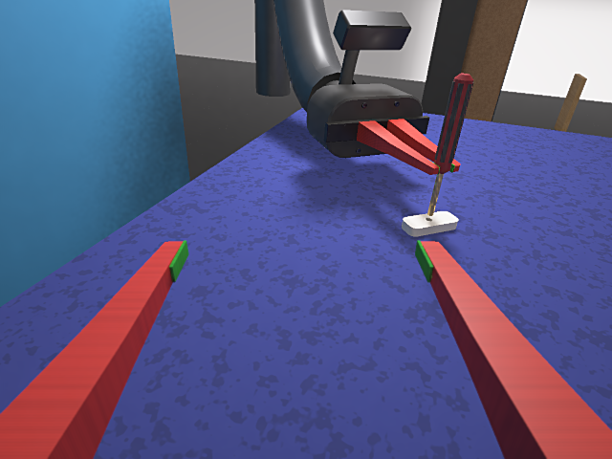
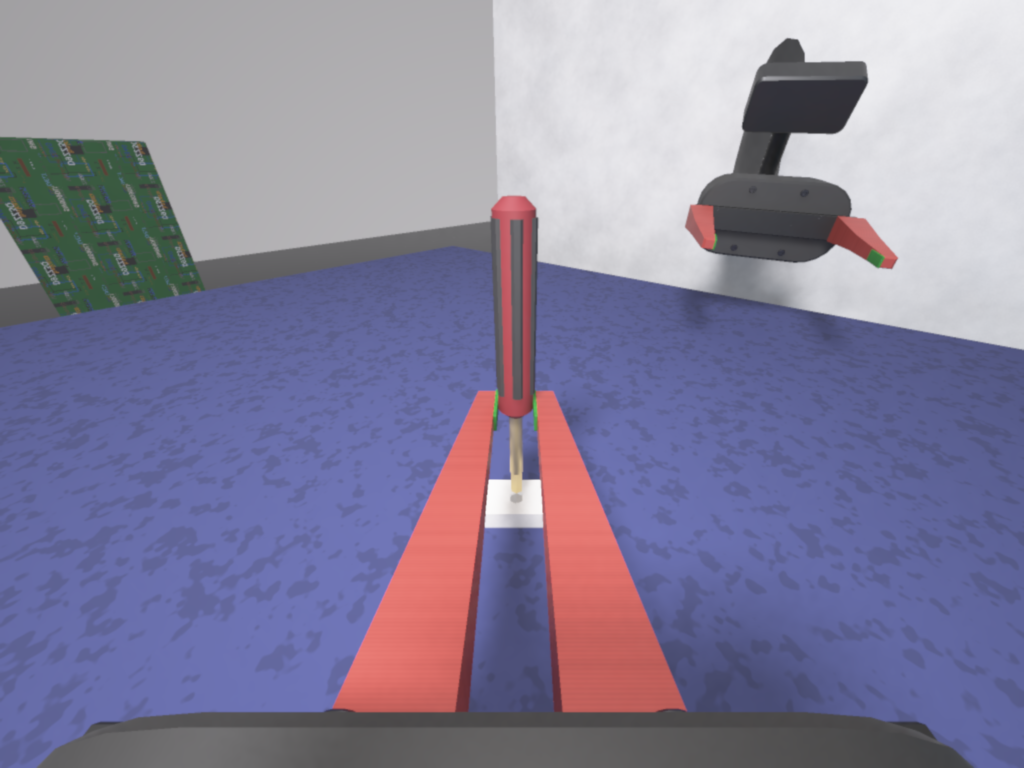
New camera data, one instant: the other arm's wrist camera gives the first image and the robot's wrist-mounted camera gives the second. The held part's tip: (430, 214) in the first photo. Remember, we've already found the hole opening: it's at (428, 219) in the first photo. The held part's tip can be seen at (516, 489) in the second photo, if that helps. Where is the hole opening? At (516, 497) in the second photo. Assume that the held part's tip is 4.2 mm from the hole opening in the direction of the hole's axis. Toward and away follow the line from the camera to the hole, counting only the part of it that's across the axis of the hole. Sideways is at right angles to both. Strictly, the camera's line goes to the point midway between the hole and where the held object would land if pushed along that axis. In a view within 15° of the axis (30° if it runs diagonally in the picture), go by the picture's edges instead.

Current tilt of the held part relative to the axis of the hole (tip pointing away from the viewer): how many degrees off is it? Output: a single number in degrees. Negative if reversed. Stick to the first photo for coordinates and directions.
0
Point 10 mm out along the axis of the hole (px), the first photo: (431, 208)
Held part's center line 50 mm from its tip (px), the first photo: (444, 155)
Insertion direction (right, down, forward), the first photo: [-0.05, 0.85, 0.52]
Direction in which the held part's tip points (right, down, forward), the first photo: [-0.05, 0.85, 0.52]
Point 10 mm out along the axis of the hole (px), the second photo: (516, 479)
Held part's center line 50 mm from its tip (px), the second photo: (515, 381)
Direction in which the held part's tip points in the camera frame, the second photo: [0.00, 0.87, 0.49]
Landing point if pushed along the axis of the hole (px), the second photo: (516, 497)
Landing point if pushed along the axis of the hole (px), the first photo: (429, 219)
